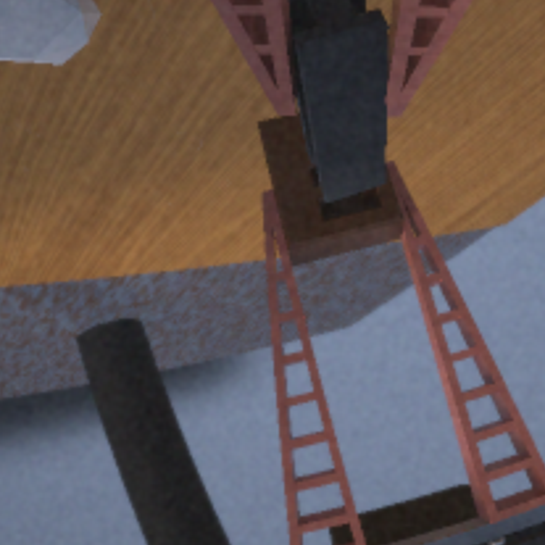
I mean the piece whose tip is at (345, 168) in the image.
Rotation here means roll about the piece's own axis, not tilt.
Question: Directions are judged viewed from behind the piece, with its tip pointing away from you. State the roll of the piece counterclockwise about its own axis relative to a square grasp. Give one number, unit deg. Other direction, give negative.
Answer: 19

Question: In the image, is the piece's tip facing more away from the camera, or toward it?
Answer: away
